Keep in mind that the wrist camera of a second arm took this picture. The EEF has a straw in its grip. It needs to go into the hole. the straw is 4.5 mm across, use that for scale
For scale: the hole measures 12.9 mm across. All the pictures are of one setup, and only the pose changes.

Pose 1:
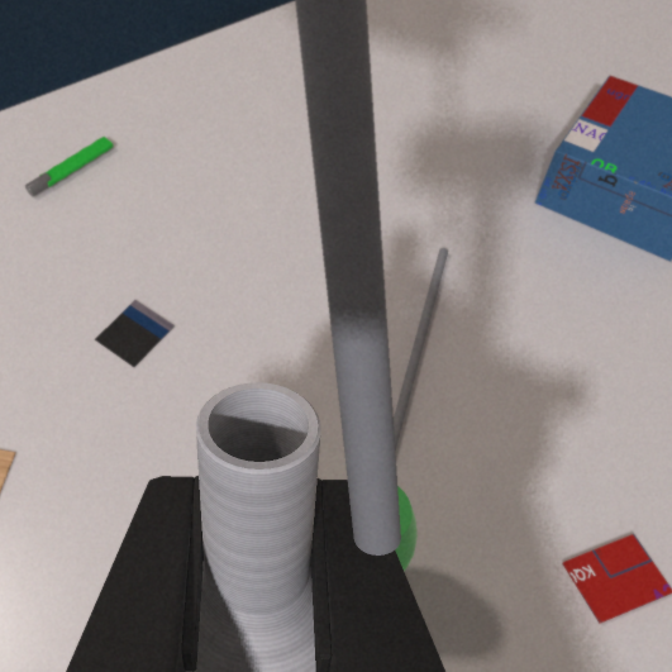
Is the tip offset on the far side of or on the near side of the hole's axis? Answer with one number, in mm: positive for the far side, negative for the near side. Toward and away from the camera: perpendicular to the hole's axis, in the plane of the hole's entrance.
-22
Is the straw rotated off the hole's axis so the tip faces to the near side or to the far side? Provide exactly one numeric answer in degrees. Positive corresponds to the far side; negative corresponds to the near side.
-5.3
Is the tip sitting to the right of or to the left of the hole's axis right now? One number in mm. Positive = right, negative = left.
14
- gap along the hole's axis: 8 mm

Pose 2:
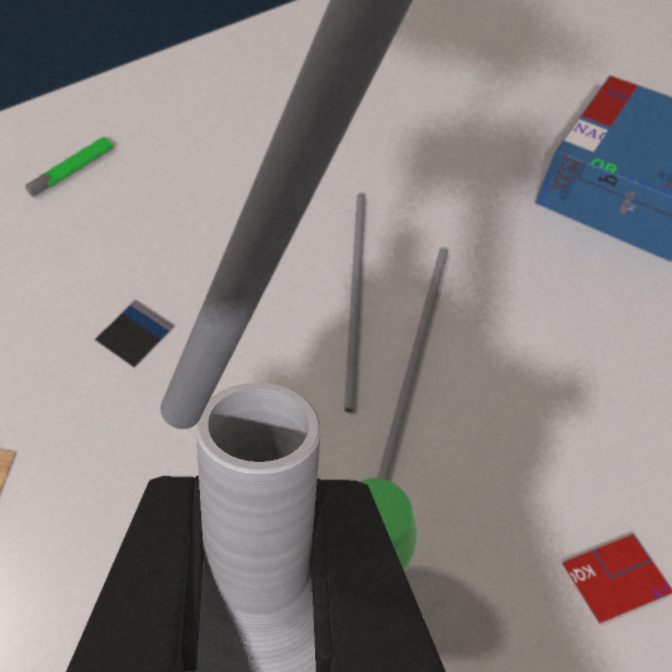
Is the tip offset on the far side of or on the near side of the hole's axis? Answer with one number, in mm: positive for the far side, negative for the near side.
-10
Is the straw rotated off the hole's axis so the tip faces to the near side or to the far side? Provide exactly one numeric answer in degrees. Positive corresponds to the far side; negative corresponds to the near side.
14.5
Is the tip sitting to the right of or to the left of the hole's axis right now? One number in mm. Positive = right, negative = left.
-9
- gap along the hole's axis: 13 mm

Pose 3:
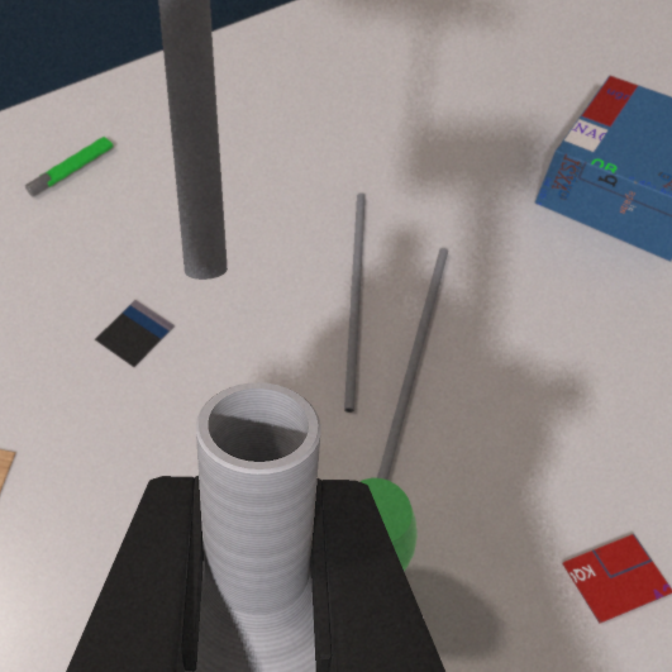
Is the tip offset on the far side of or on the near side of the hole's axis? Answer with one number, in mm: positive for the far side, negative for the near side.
-3
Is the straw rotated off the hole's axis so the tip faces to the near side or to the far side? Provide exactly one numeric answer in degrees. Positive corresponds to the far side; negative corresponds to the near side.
-9.0
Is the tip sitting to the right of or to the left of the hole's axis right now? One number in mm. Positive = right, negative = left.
-6
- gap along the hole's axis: 26 mm

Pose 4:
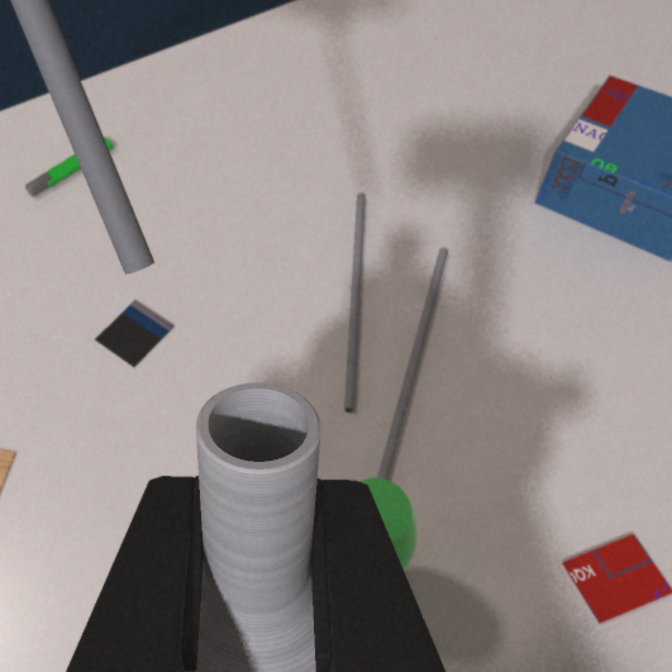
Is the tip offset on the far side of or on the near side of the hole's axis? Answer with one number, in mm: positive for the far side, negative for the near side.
21
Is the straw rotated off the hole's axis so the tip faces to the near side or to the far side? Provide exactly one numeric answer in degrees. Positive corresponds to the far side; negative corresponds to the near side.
-25.2
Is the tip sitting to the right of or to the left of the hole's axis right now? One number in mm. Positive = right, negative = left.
-15
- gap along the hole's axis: 11 mm

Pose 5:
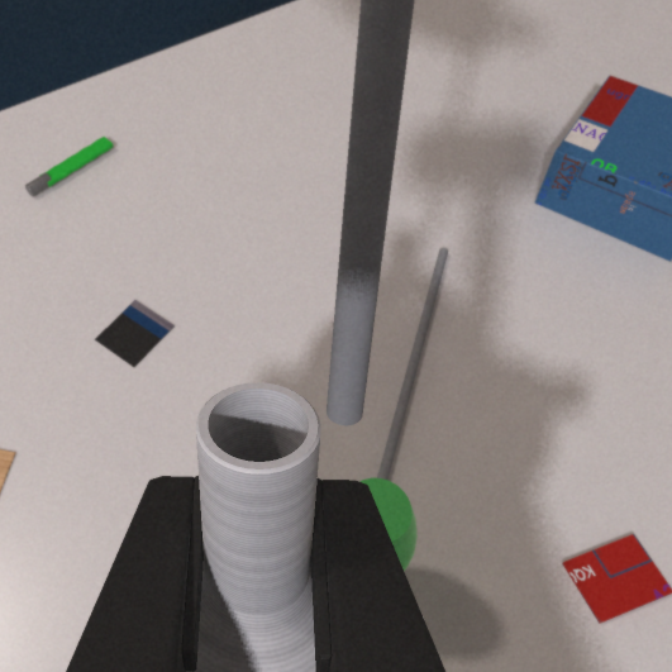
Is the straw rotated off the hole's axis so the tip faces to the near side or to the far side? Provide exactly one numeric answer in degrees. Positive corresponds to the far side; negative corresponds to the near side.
0.0
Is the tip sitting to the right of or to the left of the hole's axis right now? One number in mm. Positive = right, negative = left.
11
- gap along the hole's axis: 3 mm

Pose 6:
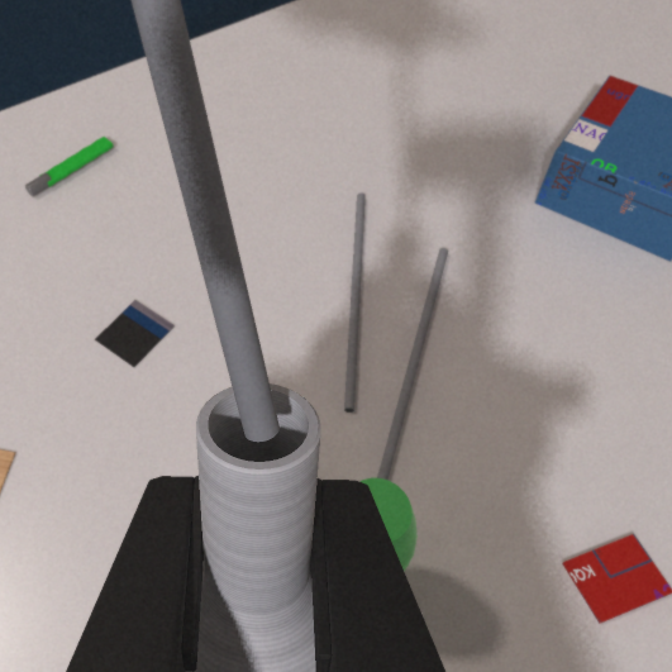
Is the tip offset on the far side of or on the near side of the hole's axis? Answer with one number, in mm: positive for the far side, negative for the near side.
-2
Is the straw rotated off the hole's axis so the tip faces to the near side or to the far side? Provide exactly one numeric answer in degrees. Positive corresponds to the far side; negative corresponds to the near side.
-7.8
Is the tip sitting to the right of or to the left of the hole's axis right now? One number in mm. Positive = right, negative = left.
0
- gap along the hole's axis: 1 mm

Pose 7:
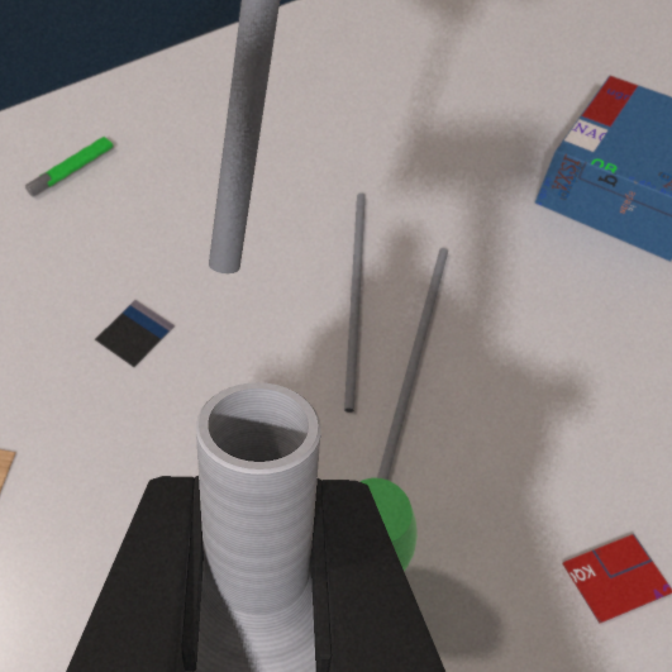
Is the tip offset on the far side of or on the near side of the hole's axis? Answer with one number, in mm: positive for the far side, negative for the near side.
21
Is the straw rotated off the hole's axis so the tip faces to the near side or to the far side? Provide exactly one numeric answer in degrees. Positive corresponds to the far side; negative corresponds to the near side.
-6.7
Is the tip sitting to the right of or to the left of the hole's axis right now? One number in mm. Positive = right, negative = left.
-4
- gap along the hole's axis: 10 mm

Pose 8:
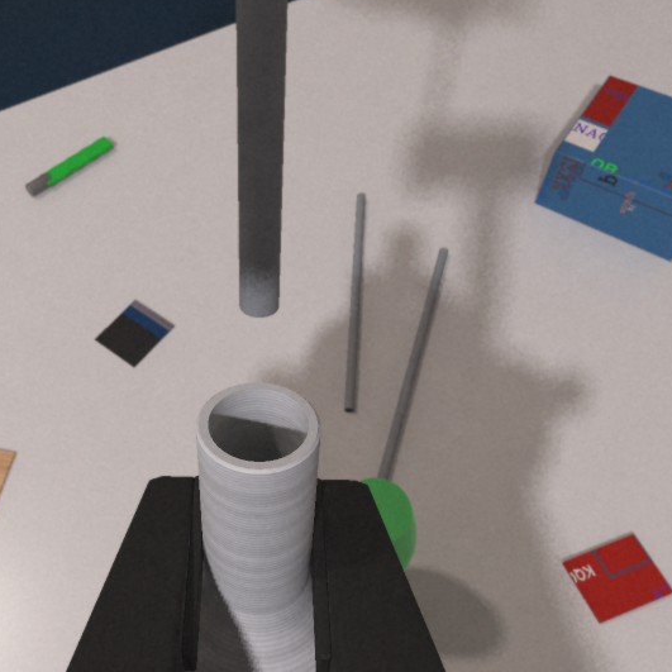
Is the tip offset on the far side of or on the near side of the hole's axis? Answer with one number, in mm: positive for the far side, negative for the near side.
0
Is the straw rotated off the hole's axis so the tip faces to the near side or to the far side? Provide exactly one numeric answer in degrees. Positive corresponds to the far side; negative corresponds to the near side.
0.0
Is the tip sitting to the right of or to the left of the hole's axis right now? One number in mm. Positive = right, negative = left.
0
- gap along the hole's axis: 19 mm
